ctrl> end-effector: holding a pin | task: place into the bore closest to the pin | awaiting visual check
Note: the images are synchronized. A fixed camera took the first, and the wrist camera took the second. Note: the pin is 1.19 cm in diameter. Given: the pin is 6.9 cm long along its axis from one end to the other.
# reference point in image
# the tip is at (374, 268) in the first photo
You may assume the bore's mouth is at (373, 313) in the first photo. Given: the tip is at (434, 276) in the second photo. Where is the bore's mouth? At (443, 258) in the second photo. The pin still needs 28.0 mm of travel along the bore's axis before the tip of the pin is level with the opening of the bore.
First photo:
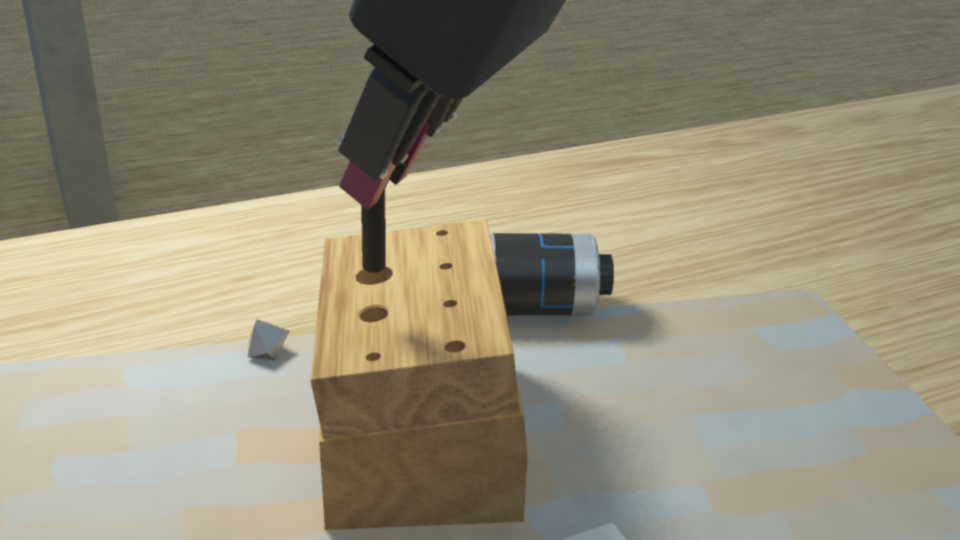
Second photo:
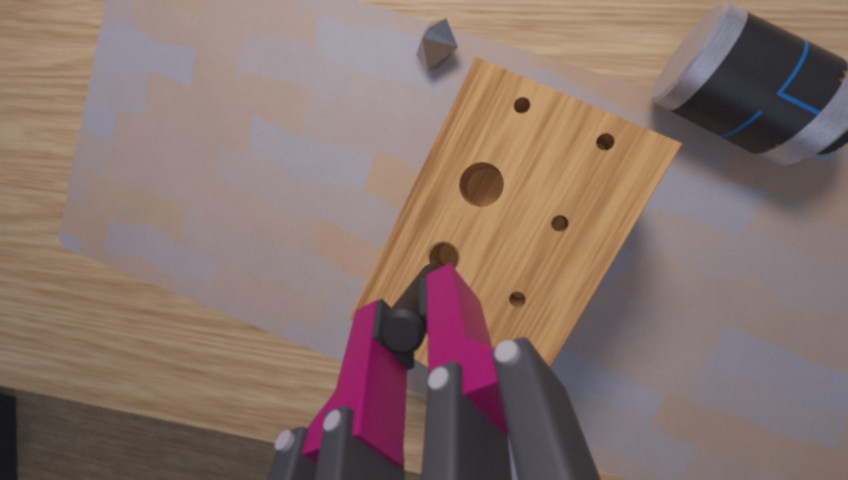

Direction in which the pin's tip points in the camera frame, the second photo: [0.15, -0.12, 0.98]
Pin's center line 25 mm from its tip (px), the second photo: (425, 291)
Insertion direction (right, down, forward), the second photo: [0.26, -0.05, 0.96]
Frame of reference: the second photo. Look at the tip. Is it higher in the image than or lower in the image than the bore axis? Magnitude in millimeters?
Lower, 4.9 mm
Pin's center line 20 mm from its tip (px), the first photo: (373, 233)
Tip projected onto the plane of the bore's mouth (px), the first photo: (381, 315)
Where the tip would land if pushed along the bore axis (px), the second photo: (447, 268)
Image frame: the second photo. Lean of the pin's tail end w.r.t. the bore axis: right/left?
Right
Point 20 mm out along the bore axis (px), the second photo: (433, 262)
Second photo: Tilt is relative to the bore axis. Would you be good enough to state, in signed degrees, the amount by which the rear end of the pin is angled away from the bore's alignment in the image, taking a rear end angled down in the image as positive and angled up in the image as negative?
+4°
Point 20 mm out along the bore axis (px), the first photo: (368, 280)
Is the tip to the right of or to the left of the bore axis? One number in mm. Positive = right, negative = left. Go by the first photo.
3.9
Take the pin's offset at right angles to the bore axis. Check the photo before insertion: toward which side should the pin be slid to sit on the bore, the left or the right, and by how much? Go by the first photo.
The left, 3.9 mm
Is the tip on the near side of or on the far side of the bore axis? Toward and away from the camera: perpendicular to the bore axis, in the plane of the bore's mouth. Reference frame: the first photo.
Near side
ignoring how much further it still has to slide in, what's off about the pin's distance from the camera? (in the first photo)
it's too close
